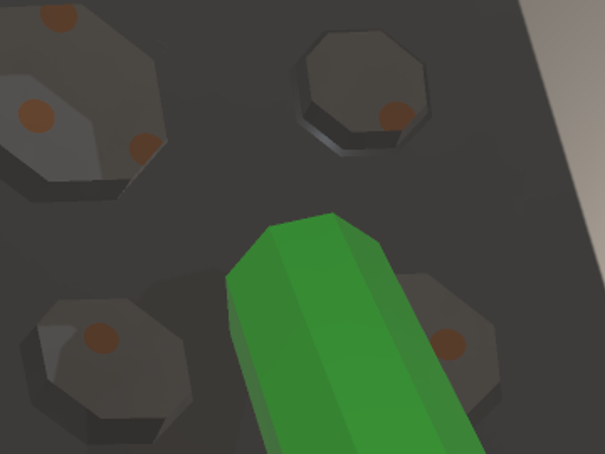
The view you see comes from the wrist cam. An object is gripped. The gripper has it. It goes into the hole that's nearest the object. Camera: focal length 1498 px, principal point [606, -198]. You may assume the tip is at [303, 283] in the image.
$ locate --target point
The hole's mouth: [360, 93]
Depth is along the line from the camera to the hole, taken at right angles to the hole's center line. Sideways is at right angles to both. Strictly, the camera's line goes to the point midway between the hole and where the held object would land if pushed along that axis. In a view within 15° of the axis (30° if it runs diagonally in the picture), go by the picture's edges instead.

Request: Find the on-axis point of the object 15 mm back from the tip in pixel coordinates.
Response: [354, 409]
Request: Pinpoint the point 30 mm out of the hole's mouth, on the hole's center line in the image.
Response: [264, 292]
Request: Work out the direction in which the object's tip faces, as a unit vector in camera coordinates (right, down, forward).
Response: [-0.40, -0.26, 0.88]
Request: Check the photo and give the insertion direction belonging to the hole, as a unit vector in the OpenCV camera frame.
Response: [0.06, -0.27, 0.96]
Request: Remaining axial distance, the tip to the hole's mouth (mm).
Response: 24.0 mm
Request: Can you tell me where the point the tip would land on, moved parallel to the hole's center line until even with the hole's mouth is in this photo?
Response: [373, 126]
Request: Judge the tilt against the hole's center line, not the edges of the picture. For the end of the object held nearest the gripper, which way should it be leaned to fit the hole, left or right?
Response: left
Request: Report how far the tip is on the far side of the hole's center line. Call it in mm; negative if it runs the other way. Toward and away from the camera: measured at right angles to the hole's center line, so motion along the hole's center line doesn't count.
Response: +2.5
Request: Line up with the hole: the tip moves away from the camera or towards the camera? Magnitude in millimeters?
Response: Towards, 2.5 mm
